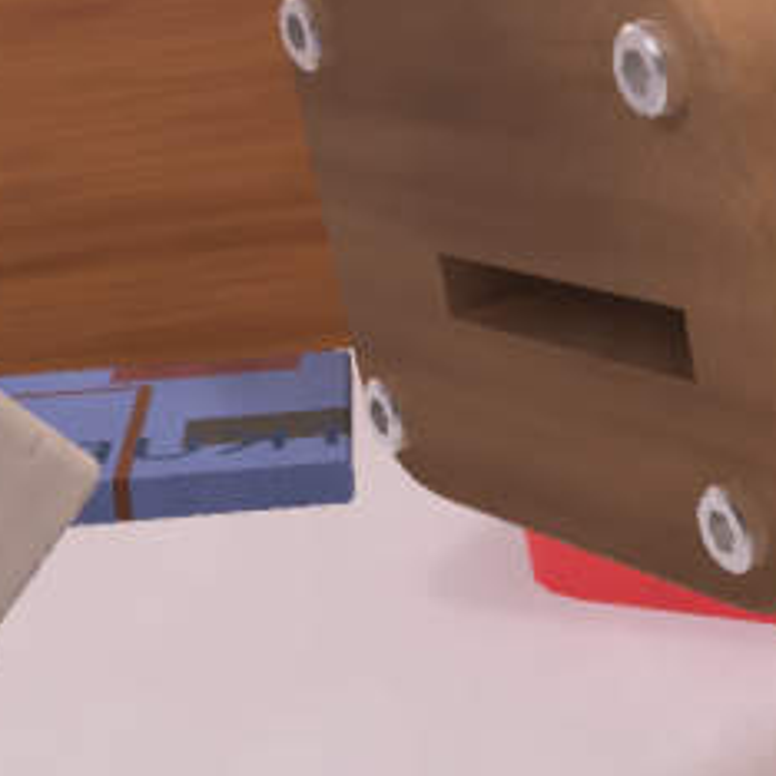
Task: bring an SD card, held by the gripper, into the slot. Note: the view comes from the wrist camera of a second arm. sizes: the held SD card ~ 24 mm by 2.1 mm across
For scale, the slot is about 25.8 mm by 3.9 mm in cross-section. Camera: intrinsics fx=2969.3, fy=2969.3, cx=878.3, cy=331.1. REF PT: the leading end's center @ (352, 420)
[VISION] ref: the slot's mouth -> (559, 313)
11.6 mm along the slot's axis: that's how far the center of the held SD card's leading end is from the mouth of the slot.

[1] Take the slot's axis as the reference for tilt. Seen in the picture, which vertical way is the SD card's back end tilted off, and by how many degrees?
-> Up, 14.2°
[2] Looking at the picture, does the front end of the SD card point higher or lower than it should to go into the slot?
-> lower
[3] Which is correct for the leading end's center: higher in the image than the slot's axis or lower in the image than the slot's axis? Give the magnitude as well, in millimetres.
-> 1.8 mm lower
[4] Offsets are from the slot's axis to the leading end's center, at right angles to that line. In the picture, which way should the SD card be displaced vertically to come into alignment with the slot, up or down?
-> Up
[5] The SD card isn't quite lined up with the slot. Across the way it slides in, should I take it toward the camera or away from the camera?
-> toward
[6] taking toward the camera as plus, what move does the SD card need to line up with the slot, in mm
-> +3.2 mm
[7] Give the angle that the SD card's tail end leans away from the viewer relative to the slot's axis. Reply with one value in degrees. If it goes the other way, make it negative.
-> +23.5
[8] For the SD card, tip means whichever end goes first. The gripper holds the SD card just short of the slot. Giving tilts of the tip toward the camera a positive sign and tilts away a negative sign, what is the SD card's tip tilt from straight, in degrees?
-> +23.5°
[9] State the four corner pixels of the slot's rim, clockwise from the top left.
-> (437, 252), (683, 309), (697, 383), (450, 318)
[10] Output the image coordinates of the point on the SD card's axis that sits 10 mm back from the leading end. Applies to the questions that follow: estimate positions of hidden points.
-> (153, 436)
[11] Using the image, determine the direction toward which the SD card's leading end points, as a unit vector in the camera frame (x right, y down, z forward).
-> [0.98, -0.08, 0.16]
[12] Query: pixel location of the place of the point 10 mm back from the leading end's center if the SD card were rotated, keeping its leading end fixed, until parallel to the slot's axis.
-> (173, 481)
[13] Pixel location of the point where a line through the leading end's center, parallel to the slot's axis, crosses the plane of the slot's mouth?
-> (544, 355)
